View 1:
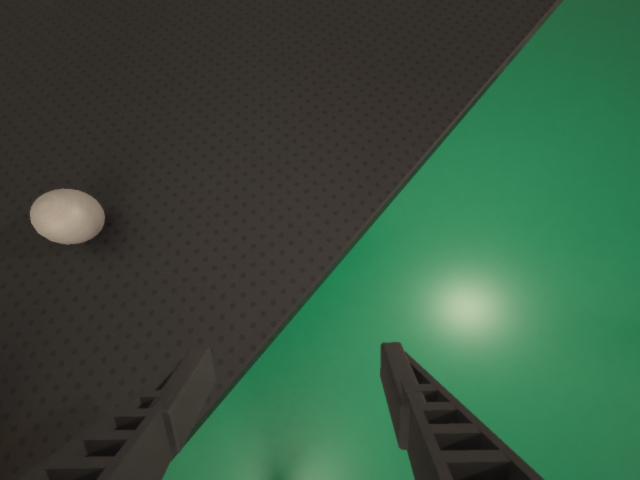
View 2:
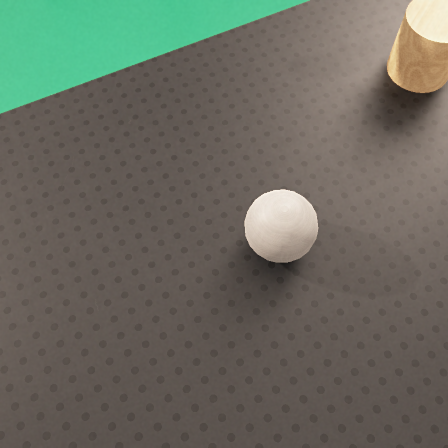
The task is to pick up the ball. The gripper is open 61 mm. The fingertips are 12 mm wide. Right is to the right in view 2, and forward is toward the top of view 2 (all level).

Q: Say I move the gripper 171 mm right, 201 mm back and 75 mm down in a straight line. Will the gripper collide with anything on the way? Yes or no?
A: Yes
